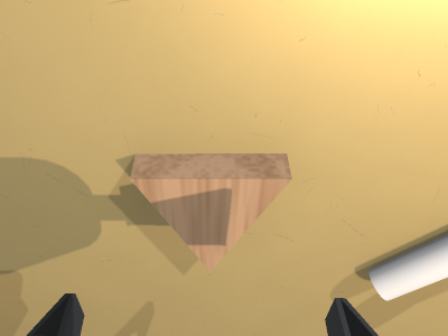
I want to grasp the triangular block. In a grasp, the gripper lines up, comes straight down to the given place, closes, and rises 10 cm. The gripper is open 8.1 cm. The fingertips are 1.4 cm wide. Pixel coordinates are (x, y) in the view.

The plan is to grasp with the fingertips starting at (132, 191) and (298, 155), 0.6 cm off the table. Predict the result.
It's held firmly, and lifts cleanly.
